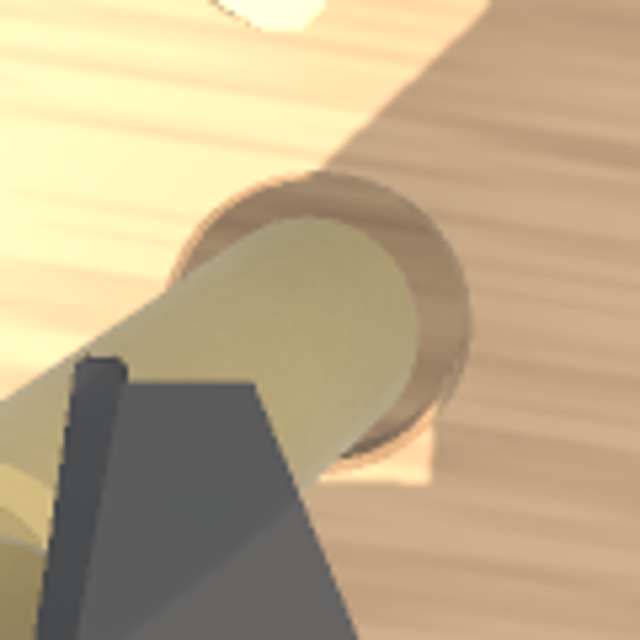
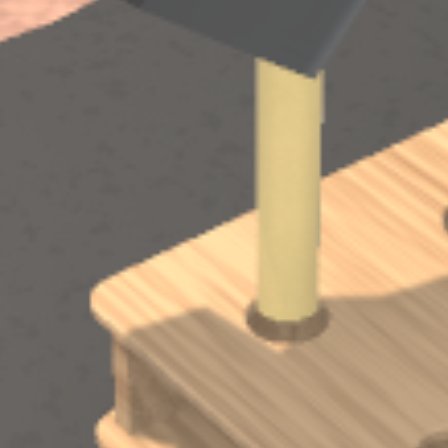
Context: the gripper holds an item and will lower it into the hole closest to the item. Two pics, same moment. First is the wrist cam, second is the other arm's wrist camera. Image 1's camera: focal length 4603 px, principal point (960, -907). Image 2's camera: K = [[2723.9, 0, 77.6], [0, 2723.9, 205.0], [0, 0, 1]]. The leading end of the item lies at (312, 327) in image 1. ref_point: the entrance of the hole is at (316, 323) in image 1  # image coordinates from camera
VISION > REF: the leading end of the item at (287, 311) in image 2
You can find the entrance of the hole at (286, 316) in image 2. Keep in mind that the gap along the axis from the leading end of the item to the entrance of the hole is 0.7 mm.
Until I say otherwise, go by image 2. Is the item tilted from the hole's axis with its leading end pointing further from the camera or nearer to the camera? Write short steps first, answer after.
If it were straight, the item would be seen about 51° from end-on
It's seen about 61° from end-on
Its tail end leans 61 - 51 = 10° further from the camera, so its leading end points nearer to the camera
Answer: nearer

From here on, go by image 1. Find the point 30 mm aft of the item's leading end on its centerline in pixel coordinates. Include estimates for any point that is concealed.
(39, 545)

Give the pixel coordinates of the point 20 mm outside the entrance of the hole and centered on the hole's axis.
(241, 559)

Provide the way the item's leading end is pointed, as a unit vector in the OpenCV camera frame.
[0.09, 0.08, 0.99]

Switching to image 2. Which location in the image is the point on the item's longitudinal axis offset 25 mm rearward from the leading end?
(289, 109)

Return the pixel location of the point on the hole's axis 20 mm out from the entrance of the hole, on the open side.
(288, 174)

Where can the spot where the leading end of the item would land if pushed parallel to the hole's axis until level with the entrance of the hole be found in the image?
(287, 315)

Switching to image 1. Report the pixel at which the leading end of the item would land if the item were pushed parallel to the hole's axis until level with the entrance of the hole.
(314, 320)

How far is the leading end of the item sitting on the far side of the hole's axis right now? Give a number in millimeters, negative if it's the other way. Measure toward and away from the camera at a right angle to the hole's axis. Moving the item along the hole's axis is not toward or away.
-0.1

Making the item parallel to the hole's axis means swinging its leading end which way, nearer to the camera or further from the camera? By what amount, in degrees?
nearer, 5 degrees
